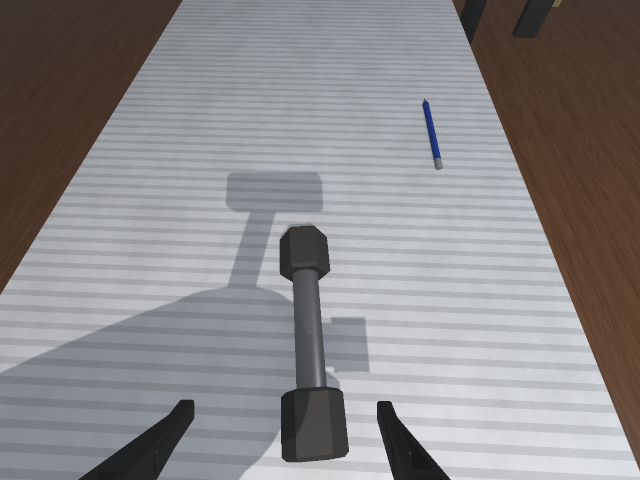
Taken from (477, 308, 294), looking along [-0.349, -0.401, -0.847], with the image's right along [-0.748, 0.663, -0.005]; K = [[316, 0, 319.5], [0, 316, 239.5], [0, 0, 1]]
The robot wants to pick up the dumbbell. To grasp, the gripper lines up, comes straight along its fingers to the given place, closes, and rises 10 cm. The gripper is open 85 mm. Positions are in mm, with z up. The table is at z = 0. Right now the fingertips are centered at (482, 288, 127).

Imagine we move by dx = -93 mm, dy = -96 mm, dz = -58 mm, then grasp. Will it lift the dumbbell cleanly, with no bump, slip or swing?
No
